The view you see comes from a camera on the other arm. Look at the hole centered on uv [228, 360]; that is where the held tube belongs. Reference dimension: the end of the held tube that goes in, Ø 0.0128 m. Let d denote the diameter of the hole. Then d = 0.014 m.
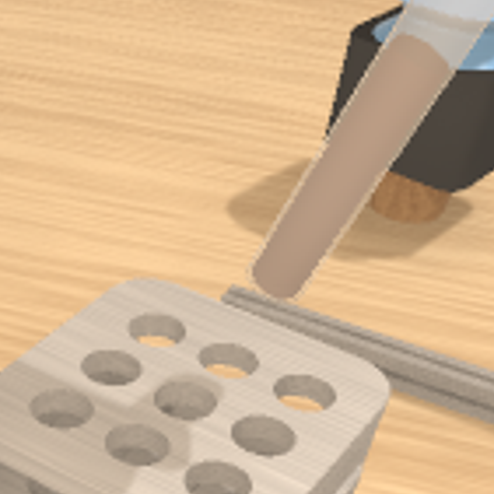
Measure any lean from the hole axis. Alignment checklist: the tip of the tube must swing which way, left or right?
right
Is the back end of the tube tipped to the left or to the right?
right
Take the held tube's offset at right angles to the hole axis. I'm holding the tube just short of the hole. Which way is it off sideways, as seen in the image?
Right.
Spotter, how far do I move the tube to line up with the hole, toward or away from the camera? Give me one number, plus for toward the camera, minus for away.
-5.6 mm
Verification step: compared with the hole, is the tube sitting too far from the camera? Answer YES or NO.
NO
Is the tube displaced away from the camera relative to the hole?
No
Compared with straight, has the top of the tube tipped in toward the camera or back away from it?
It has tipped 3 degrees in toward the camera.
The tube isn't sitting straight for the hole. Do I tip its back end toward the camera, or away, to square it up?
Away
